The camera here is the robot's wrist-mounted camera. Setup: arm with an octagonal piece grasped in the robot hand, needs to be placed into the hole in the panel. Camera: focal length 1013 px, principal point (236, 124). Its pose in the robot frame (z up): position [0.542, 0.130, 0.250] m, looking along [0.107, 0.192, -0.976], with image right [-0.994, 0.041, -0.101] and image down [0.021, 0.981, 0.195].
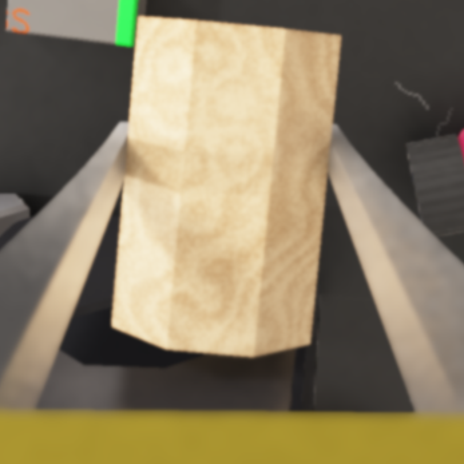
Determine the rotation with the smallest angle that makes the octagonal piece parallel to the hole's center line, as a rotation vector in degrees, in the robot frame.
[-7, 0, 5]
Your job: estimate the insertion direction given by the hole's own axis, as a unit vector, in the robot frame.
[0.03, 1.00, 0.00]
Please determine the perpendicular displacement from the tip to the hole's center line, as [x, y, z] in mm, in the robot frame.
[13.0, -0.4, -8.2]
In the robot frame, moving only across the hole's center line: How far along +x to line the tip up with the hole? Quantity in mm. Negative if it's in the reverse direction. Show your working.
Move right ≈ -11.4 mm, along [-0.99, 0.03, -0.17]
Move to the far side ≈ 10.3 mm, along [0.17, -0.01, -0.99]
x: -11.4 × -0.99 + 10.3 × 0.17 = 13.0 mm
=> 13.0
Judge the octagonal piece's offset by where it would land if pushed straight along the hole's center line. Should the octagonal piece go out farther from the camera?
Yes
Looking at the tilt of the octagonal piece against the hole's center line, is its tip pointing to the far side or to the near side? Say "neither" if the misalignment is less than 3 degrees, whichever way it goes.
Near side
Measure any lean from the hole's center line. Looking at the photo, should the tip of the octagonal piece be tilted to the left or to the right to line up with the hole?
To the right.
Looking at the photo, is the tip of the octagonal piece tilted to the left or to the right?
To the left.
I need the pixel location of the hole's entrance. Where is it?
(143, 327)
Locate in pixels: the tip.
(211, 323)
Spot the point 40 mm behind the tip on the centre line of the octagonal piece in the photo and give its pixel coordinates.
(234, 78)
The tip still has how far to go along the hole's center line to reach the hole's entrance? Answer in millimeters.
4.5 mm
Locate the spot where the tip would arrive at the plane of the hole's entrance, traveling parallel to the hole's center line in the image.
(212, 349)
